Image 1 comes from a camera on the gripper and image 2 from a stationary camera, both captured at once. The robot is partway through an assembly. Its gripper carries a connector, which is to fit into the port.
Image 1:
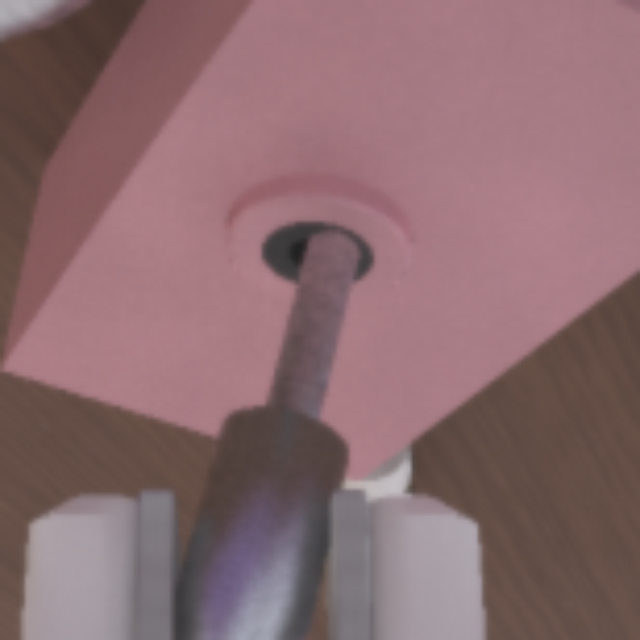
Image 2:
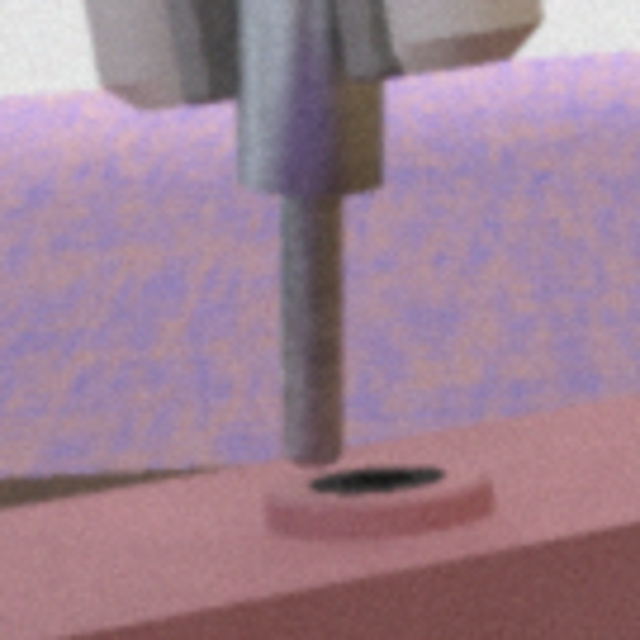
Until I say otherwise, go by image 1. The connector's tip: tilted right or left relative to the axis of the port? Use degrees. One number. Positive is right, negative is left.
7

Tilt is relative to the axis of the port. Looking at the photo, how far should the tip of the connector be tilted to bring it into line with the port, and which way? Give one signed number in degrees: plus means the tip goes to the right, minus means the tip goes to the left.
-7°

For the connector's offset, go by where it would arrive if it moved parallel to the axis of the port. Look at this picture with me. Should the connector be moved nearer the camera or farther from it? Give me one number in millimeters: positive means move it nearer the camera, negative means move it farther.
-5 mm

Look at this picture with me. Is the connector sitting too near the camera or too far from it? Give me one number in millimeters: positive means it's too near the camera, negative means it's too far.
+5 mm

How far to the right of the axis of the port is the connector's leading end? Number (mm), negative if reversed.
1

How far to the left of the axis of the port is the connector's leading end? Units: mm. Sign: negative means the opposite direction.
-1
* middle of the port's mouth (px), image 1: (317, 255)
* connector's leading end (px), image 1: (335, 242)
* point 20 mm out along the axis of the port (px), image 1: (295, 477)
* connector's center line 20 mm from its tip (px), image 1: (278, 467)
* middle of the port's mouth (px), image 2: (377, 480)
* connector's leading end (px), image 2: (312, 461)
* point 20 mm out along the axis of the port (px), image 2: (347, 170)
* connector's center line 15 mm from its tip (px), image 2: (311, 229)
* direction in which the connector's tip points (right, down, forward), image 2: [-0.04, 0.92, 0.40]
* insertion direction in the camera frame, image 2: [0.06, 0.94, 0.33]
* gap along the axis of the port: 2 mm
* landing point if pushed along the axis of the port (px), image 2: (316, 494)
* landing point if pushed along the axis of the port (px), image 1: (337, 219)
